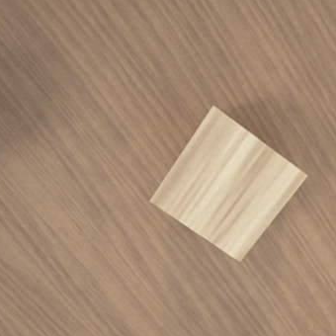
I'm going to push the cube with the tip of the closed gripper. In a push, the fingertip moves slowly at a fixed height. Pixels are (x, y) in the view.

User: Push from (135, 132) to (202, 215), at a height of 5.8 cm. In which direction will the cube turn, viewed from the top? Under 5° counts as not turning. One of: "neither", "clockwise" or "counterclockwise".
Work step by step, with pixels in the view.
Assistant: In the view, it goes mostly down.
The center of mass is at (228, 179). Projected to the push's height, it's at (227, 186).
The push's line passes left of the center of mass.
Pushing down, left of the center of mass, turns it counterclockwise.
Answer: counterclockwise
